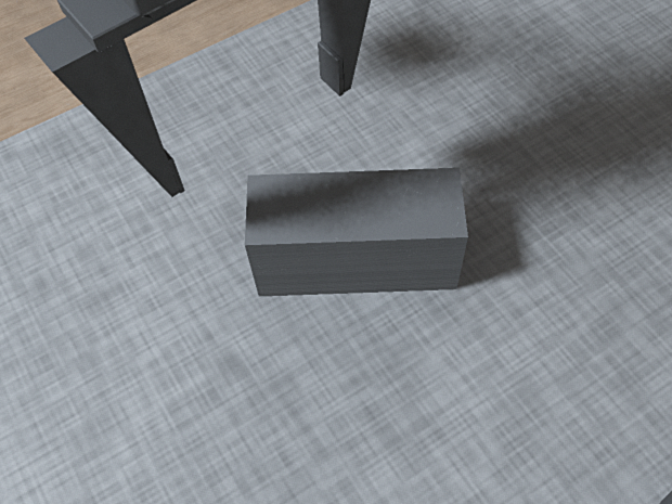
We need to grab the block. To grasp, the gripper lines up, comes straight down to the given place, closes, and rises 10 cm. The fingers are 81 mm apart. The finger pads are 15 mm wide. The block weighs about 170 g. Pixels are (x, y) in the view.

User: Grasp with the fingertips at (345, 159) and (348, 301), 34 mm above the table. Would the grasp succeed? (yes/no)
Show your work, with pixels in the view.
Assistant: Way in: clear.
The fingers overlap it by 15 mm from their tips.
Width at the pads: 38 mm
Once gripped, the pads press on it head-on.
Weight: about 170 g
Center of mass: (355, 234), 4 mm horizontally from the middle of where it's gripped
The pads can hold that.
Answer: yes
